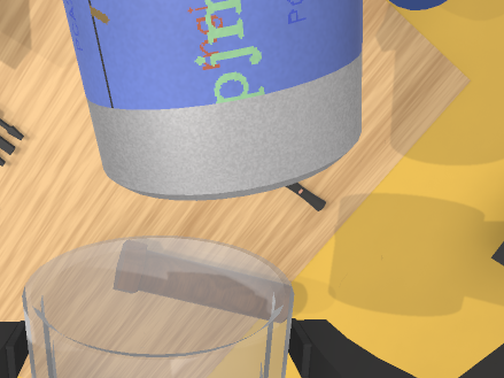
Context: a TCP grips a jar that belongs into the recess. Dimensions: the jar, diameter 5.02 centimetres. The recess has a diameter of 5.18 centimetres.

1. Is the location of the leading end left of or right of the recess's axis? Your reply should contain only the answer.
right
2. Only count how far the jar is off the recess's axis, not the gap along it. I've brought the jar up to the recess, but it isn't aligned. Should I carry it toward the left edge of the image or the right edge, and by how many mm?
The left edge, 14.1 mm
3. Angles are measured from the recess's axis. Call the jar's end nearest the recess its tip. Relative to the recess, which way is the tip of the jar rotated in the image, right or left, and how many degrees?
Right, 9 degrees
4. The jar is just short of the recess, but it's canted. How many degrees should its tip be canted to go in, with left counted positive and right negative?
+9°
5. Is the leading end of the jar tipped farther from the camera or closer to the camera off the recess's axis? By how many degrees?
farther, 6°
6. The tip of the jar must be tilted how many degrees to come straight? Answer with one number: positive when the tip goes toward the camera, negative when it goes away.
+6°
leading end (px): (227, 149)
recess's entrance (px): (157, 284)
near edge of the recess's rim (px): (149, 347)
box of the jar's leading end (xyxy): [115, 112, 349, 200]
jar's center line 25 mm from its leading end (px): (212, 15)
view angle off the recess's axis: 63°
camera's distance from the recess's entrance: 12.6 cm
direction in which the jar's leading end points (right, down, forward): [0.18, 0.84, 0.51]
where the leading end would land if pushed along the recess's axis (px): (221, 283)
